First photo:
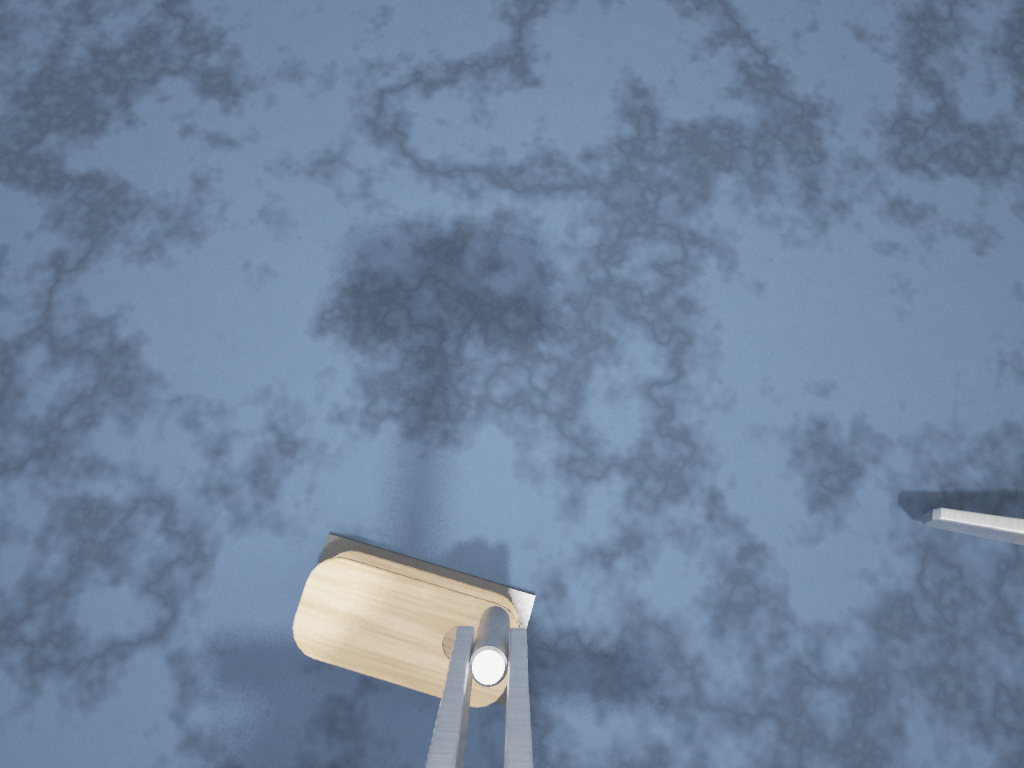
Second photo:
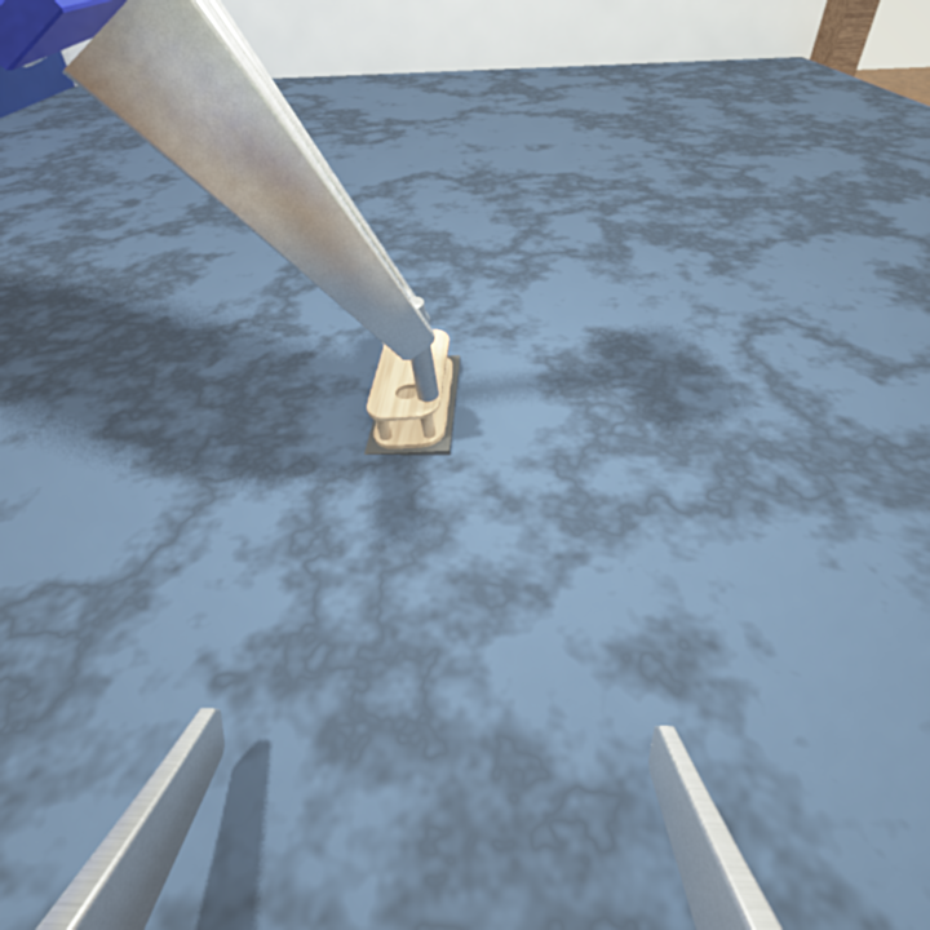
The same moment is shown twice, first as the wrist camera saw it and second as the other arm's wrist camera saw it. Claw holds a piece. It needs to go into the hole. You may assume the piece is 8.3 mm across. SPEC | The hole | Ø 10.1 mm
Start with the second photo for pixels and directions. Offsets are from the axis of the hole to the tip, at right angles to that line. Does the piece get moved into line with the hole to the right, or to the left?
left
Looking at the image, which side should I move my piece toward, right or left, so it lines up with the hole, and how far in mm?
Left, 7 mm
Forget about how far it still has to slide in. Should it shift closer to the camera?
No
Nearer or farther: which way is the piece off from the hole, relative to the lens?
Nearer
